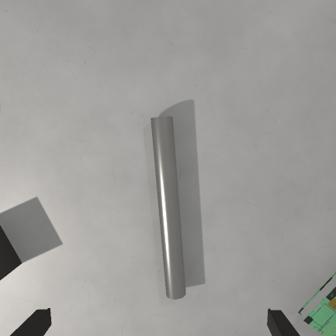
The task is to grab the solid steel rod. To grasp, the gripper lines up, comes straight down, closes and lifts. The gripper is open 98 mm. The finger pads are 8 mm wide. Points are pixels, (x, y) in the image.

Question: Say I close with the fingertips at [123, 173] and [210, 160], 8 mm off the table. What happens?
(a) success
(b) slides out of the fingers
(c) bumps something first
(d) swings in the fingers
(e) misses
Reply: d
